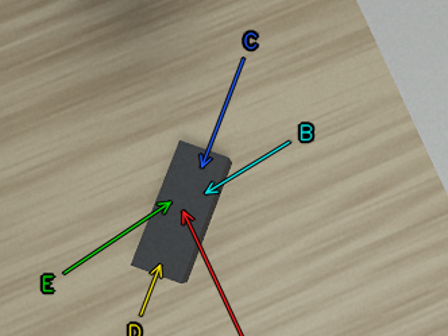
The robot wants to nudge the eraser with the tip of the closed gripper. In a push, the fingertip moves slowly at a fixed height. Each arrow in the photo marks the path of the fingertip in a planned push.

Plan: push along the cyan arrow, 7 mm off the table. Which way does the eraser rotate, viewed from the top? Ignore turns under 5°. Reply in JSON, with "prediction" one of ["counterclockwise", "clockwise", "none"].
{"prediction": "counterclockwise"}
